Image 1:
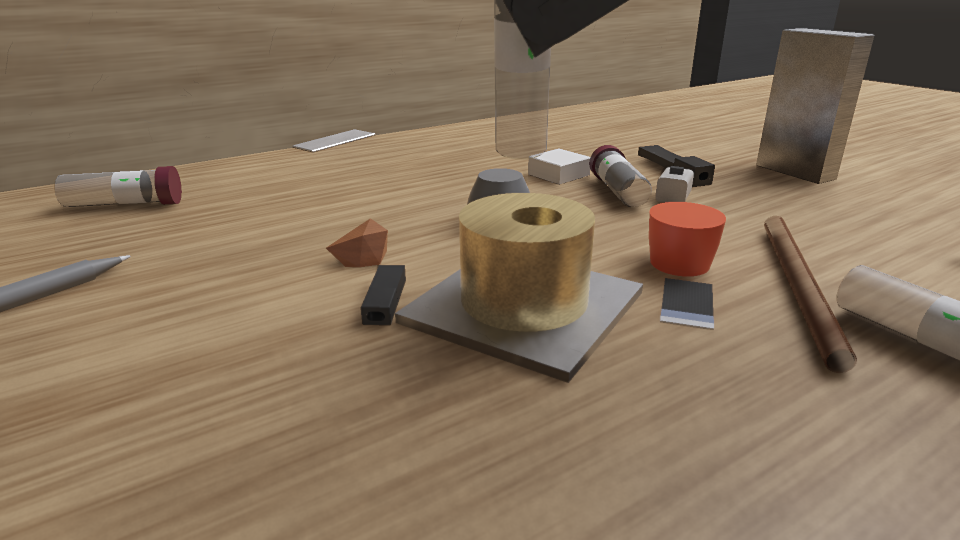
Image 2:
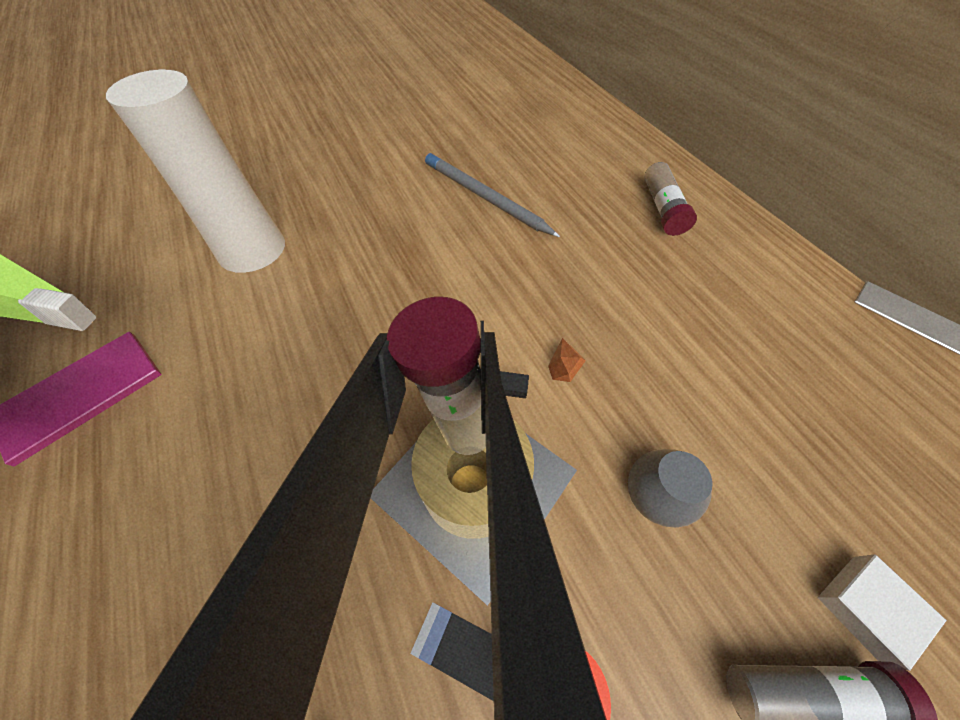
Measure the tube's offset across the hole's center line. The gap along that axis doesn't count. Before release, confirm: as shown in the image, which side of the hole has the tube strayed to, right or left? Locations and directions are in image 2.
Right
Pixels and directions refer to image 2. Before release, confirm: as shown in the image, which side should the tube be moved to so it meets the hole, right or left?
Left
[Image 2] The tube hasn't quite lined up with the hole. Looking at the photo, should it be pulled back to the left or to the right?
It should be pulled back to the left.
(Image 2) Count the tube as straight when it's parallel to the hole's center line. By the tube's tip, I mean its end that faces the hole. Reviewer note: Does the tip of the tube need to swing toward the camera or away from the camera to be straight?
The tip needs to swing 2.3° away from the camera.
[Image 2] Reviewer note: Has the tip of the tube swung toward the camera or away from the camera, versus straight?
The tip has swung 2.3° toward the camera.
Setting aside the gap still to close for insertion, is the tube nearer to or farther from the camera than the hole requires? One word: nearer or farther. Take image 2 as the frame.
farther
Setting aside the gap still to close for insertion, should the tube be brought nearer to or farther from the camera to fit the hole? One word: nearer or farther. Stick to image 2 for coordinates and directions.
nearer
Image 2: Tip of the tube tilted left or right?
Right
